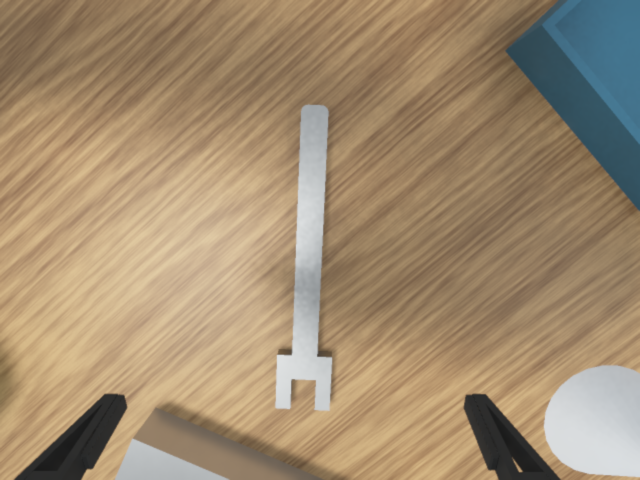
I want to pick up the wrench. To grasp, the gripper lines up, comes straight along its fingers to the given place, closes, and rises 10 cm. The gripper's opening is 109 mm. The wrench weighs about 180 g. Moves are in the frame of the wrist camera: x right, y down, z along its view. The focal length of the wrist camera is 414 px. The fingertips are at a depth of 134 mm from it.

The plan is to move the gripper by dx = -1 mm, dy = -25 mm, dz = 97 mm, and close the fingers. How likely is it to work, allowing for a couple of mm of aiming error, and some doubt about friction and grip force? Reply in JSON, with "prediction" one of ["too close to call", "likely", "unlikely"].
{"prediction": "too close to call"}

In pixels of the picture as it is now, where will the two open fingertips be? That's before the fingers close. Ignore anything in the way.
(205, 287) and (401, 287)

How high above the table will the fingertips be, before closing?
7 mm
